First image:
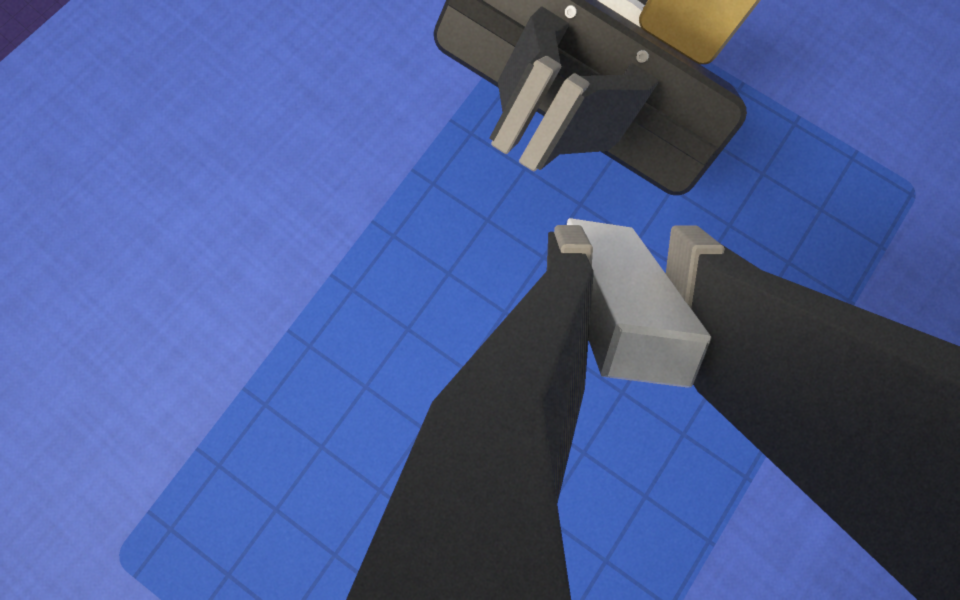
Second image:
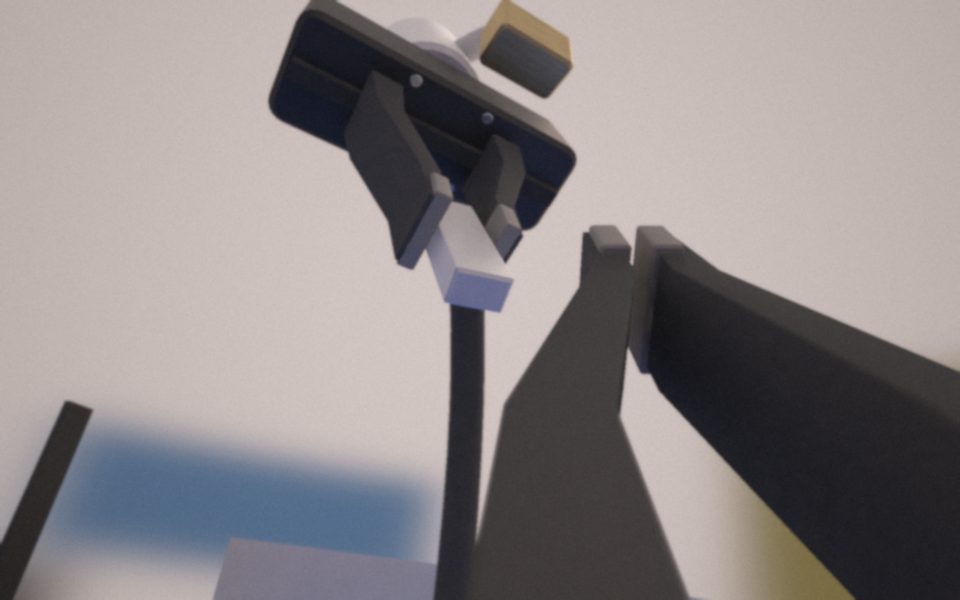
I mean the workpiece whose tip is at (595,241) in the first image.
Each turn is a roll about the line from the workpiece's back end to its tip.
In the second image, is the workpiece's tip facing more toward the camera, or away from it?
Toward
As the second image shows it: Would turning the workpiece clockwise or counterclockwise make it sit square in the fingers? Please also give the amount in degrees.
Clockwise, 10 degrees
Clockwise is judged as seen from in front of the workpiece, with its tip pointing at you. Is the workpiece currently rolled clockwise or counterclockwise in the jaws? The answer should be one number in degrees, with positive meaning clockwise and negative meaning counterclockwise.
-10
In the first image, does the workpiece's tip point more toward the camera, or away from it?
Away
